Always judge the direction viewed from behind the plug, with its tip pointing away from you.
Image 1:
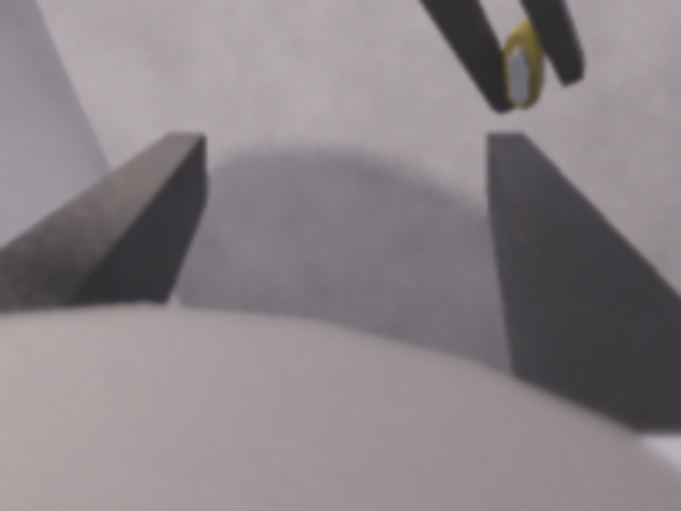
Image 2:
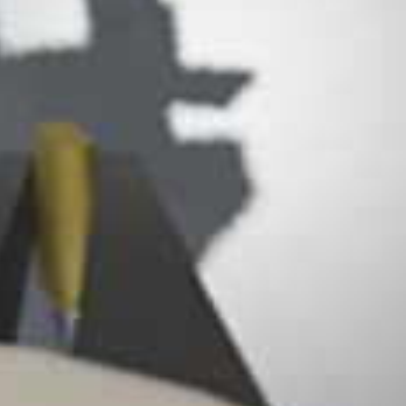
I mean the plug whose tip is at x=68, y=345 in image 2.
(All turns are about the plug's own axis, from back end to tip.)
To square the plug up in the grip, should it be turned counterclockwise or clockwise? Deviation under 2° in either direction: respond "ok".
clockwise

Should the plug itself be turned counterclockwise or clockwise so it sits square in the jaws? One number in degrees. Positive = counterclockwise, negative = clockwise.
-21.8
